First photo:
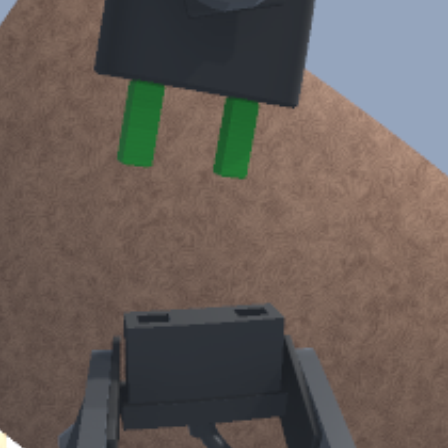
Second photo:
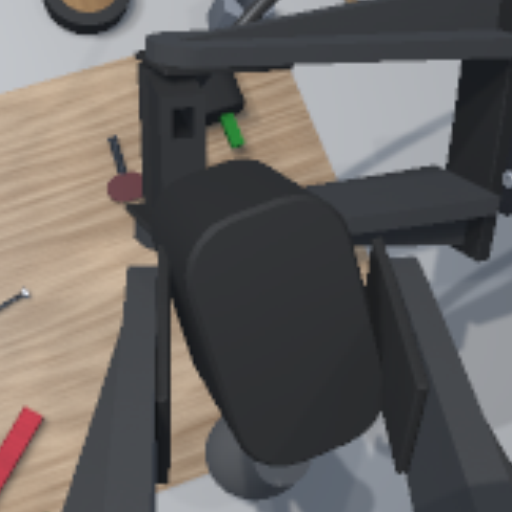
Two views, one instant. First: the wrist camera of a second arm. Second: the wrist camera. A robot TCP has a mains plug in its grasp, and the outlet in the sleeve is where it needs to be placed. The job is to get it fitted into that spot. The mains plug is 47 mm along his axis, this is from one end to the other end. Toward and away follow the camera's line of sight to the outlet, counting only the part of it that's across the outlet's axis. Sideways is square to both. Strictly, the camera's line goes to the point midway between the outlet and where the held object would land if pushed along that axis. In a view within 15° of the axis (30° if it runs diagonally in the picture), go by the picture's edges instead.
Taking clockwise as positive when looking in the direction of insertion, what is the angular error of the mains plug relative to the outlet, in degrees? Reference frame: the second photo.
-14°
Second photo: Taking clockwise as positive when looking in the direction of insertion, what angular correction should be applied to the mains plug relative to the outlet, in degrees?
14°
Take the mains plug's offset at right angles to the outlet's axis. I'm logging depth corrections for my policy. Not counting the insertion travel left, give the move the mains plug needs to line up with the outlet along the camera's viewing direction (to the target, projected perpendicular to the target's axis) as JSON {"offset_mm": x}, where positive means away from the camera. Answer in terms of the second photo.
{"offset_mm": -4.2}
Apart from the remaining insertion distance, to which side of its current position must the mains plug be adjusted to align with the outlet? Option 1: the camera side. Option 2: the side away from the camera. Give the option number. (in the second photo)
1
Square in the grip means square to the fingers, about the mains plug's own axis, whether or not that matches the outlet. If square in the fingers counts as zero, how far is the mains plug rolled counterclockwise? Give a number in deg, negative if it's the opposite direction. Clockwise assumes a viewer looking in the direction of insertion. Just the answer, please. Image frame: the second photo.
16
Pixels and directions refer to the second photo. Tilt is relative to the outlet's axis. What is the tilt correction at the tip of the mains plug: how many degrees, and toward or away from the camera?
9° toward the camera
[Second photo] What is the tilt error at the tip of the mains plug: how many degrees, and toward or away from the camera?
9° away from the camera
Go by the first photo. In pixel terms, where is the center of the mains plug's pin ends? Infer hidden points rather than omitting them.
(183, 170)
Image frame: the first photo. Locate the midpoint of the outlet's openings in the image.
(203, 315)
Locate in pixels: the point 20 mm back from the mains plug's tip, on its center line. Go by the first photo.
(199, 76)
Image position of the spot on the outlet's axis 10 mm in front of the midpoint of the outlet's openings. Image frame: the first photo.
(203, 272)
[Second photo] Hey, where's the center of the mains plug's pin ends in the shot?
(215, 251)
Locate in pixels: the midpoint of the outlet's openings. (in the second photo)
(184, 169)
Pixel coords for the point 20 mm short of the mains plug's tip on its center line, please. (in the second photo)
(243, 283)
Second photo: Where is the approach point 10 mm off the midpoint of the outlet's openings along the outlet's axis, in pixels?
(192, 186)
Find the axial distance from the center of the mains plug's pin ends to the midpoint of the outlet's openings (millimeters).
32.2
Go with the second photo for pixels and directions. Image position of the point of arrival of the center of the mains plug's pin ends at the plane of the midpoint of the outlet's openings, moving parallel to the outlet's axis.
(185, 187)
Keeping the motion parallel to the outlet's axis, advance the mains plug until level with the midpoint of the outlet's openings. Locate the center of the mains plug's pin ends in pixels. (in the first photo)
(183, 317)
